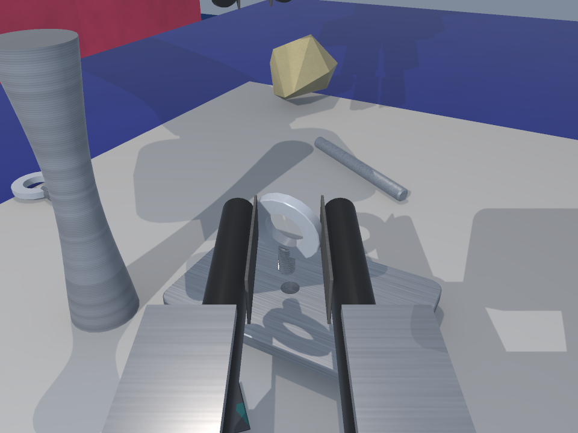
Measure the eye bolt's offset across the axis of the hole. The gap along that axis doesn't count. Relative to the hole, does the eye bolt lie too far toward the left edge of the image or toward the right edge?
It lies too far toward the left edge.

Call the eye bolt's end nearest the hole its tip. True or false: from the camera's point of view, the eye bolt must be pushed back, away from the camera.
True

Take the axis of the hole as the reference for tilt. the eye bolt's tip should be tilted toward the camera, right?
yes

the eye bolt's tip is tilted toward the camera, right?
no
